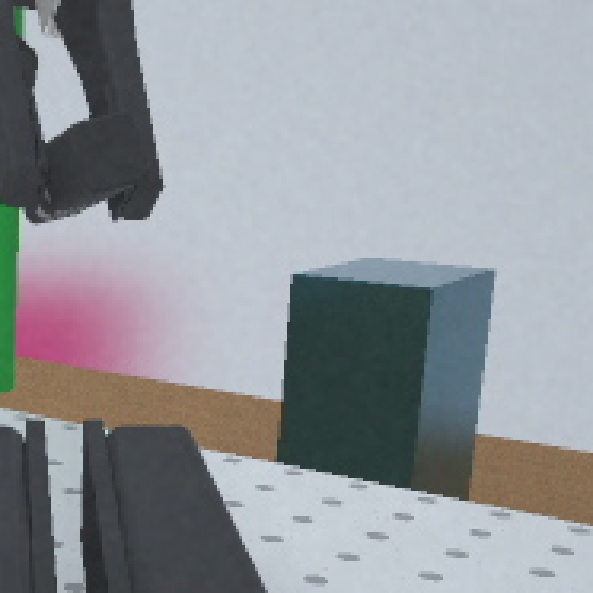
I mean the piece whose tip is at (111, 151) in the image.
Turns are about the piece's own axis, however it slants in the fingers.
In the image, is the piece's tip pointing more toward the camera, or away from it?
toward

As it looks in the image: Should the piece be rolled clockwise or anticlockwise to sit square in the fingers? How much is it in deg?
20° clockwise
